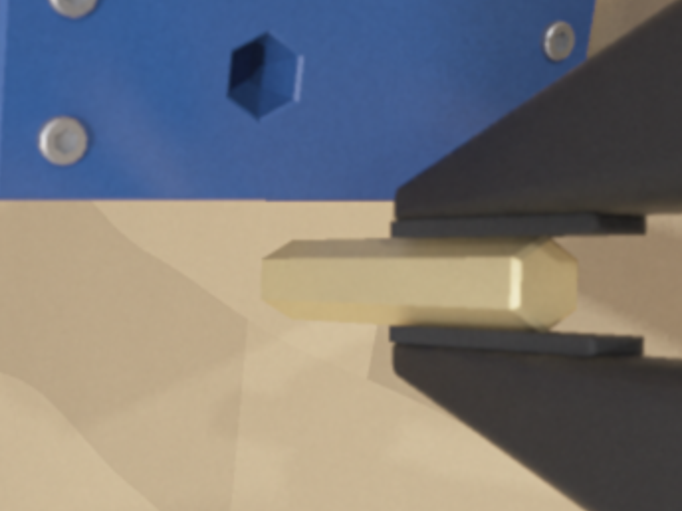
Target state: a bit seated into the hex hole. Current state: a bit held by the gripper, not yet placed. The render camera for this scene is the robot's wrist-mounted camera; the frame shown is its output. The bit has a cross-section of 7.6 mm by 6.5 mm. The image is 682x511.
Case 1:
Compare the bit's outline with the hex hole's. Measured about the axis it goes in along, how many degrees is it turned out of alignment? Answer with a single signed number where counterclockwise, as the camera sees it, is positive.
-3 degrees
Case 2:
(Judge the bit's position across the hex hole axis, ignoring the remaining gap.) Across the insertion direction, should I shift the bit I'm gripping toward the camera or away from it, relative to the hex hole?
I should shift it toward the camera.
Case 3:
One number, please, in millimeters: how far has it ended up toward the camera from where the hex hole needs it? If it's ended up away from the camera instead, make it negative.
-9.6 mm
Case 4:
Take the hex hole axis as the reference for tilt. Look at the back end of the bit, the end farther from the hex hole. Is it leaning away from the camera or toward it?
Toward it
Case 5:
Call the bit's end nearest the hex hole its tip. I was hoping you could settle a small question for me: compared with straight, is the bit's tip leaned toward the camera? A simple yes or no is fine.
No
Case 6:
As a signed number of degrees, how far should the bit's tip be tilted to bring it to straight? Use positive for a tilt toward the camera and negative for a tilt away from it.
+6°
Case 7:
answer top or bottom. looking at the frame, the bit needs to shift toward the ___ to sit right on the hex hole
top
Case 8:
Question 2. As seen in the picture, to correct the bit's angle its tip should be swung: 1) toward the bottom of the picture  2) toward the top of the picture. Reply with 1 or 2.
2
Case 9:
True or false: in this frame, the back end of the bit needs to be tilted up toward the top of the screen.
False
